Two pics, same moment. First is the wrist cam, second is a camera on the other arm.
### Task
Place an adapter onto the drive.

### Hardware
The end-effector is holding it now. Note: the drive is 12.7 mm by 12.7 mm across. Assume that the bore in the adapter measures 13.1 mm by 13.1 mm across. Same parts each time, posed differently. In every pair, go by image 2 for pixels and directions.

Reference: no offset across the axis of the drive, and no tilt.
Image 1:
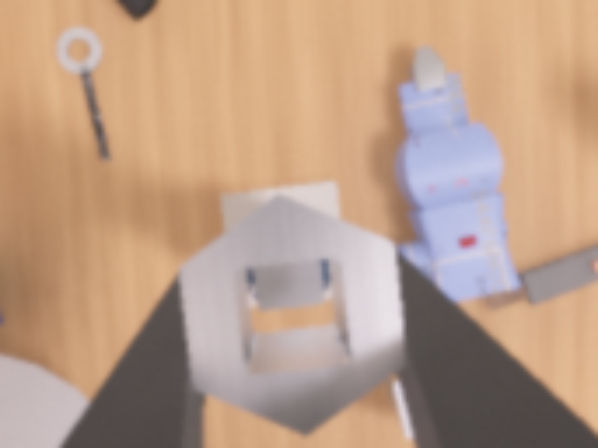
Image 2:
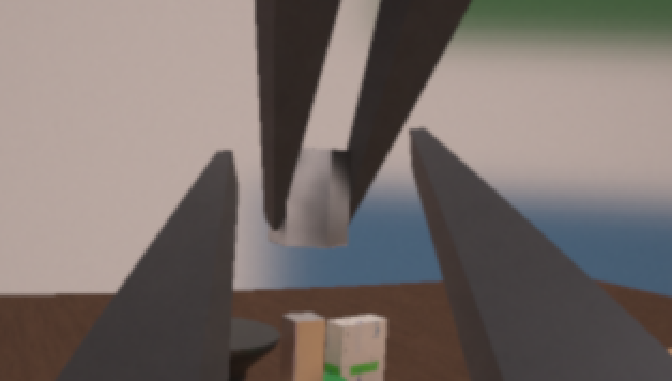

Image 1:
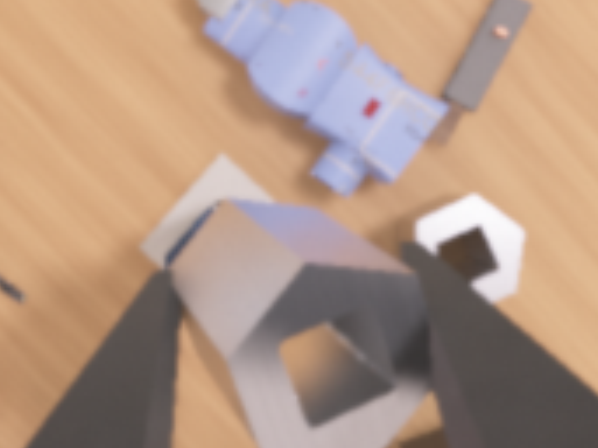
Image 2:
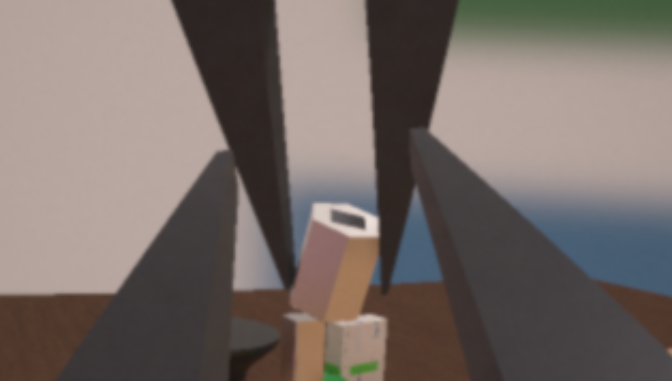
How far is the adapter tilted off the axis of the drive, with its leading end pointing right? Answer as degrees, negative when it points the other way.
-12
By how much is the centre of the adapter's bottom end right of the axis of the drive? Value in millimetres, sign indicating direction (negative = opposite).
7.1
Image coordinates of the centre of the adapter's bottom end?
(323, 303)

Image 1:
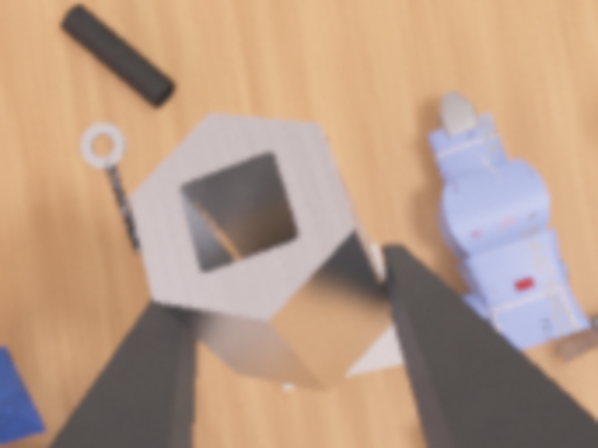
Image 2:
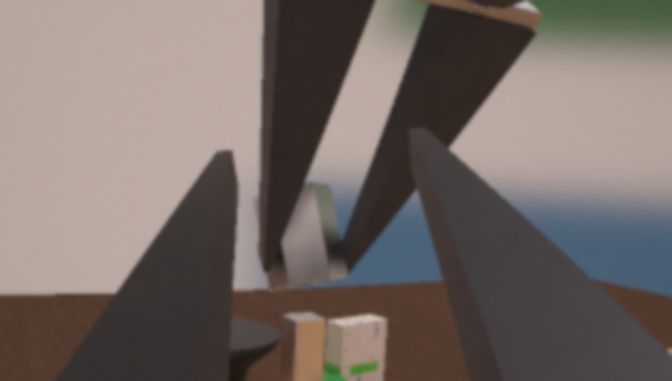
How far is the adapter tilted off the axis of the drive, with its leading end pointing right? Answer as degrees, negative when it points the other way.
13
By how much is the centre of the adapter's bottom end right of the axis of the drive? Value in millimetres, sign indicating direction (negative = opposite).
1.2
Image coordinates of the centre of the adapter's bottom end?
(308, 283)

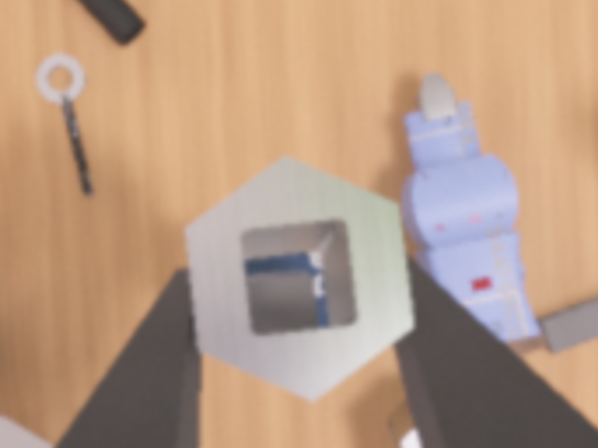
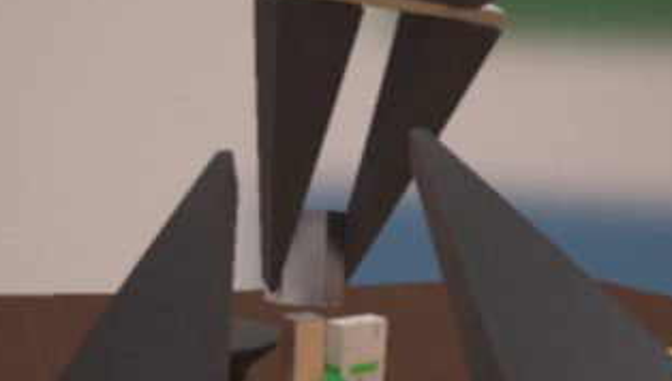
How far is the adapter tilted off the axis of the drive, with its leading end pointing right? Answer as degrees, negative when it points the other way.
0
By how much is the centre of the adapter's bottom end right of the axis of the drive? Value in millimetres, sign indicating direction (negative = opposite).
-0.6
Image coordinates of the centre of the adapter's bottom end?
(303, 302)

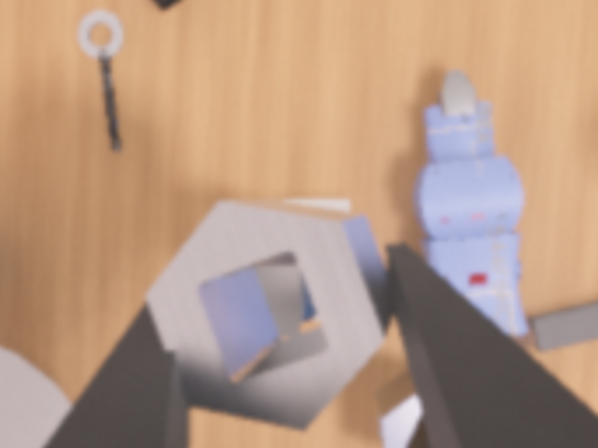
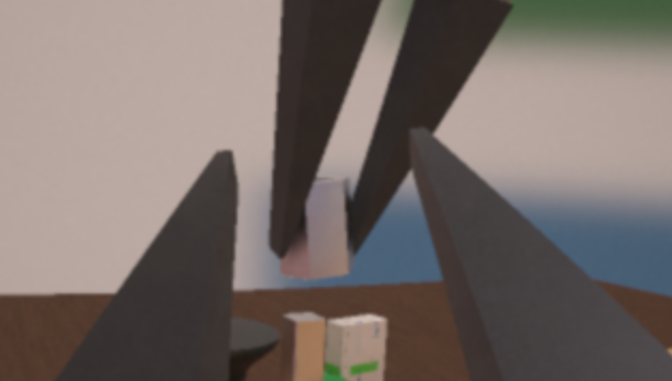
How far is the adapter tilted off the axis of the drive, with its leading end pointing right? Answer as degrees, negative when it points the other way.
6
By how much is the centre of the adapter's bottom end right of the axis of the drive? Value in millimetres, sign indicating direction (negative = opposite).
4.6
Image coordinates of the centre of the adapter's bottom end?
(318, 270)
